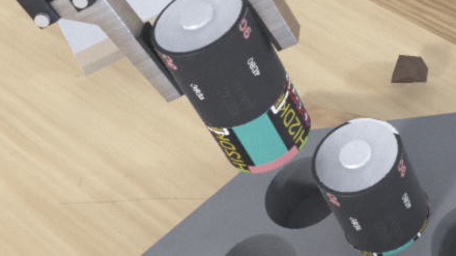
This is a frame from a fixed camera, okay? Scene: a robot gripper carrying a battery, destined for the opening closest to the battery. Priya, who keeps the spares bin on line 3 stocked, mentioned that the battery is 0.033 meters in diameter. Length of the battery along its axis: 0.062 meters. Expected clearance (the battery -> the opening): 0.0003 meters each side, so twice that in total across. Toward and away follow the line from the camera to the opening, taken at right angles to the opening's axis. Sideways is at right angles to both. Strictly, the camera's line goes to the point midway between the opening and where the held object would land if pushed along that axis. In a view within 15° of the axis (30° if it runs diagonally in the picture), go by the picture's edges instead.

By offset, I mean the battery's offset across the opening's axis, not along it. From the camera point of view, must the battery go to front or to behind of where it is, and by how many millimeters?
To behind, 4 mm
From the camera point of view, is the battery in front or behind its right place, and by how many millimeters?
In front, 4 mm
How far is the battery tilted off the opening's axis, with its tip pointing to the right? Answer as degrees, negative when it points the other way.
0
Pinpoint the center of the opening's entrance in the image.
(304,191)
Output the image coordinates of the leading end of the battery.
(268,135)
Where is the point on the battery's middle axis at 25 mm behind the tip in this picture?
(241,90)
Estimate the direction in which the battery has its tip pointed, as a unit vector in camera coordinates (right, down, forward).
[0.29, 0.73, 0.62]
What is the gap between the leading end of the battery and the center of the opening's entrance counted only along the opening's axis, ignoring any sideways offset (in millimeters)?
41
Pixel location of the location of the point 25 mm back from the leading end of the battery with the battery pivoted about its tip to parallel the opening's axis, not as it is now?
(241,90)
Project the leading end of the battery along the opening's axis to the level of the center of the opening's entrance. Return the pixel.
(305,199)
